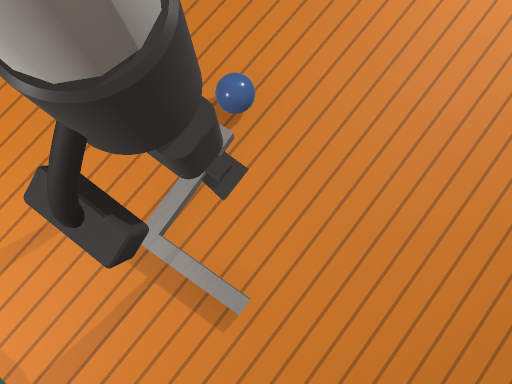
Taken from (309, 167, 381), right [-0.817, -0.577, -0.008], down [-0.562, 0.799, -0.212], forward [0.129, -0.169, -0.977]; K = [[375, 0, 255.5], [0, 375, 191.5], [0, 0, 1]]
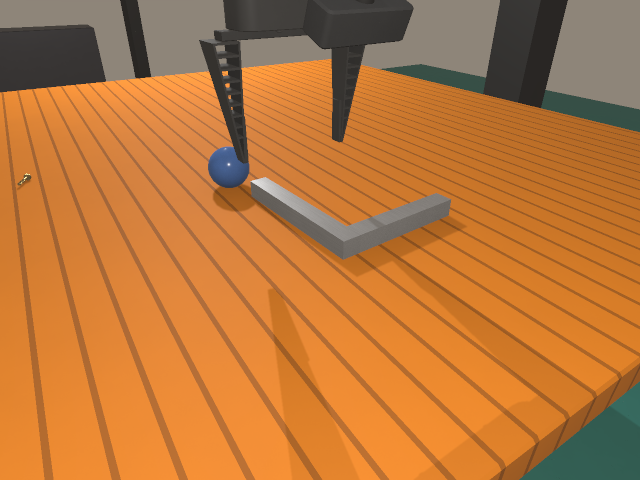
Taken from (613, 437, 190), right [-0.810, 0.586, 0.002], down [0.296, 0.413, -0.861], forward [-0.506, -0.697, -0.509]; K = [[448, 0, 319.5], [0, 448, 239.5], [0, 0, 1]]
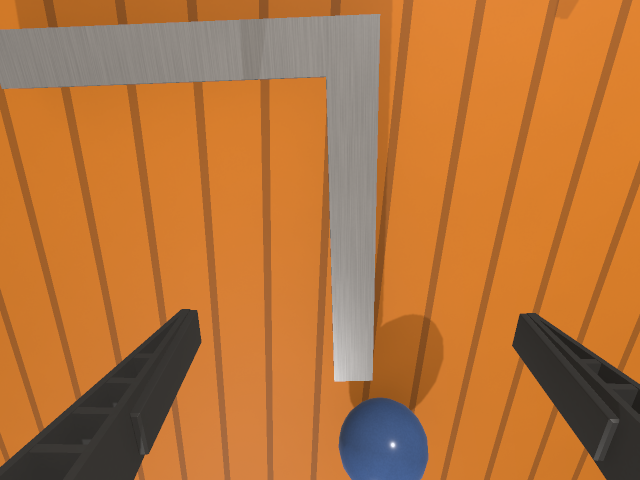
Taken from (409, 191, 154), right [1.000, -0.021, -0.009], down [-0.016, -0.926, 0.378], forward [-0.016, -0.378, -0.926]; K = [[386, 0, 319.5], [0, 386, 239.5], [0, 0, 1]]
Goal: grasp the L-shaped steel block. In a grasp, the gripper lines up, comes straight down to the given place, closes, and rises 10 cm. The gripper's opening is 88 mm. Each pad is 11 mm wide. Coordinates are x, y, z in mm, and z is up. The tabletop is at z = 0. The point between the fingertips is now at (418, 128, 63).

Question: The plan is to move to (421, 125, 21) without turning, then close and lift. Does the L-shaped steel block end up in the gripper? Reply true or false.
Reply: false

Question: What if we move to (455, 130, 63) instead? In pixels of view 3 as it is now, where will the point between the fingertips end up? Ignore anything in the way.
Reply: (493, 317)

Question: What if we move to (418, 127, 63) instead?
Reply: (357, 328)
